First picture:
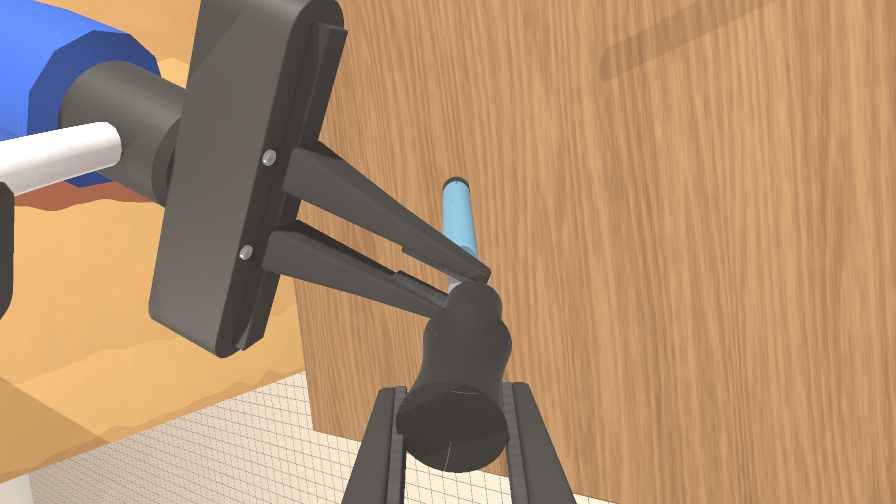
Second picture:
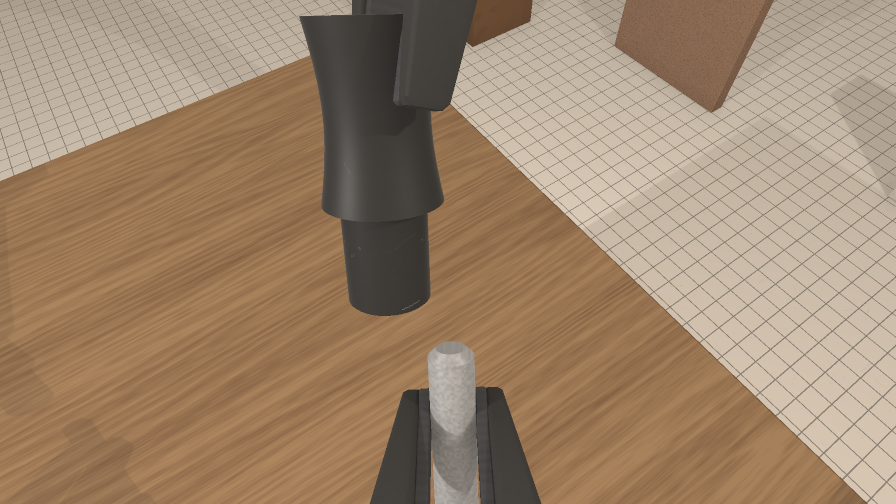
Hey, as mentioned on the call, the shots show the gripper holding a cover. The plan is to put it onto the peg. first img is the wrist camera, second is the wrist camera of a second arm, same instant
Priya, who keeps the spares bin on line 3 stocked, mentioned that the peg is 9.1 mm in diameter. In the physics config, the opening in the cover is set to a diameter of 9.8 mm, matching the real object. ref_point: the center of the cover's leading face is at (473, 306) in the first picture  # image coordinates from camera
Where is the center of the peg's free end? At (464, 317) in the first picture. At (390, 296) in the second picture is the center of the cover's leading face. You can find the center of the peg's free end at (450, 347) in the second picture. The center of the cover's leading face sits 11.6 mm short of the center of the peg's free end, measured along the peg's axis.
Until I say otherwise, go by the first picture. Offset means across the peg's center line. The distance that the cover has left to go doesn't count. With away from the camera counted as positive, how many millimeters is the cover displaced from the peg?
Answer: -10.5 mm
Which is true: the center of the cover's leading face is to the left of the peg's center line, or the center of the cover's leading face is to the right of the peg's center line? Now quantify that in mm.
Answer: right, 2.9 mm
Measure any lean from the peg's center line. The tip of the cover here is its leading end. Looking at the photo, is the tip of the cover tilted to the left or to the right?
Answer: To the right.
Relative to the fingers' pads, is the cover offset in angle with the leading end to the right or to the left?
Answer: right
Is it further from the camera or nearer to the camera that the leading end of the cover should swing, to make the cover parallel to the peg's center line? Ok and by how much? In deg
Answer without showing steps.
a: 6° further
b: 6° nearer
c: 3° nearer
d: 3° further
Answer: c
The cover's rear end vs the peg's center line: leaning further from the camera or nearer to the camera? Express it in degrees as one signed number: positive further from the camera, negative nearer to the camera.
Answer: -3
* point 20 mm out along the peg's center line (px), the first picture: (466, 358)
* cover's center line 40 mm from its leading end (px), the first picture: (456, 402)
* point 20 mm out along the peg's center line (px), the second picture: (446, 247)
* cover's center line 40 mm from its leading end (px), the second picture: (374, 68)
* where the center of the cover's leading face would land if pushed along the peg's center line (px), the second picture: (394, 353)
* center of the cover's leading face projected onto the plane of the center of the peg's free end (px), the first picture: (471, 285)
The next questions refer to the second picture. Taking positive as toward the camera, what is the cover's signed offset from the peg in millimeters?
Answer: +1.0 mm
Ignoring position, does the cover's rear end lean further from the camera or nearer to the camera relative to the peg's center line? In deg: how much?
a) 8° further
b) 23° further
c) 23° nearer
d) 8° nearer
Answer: d
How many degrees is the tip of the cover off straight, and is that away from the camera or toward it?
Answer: 8°, away from the camera
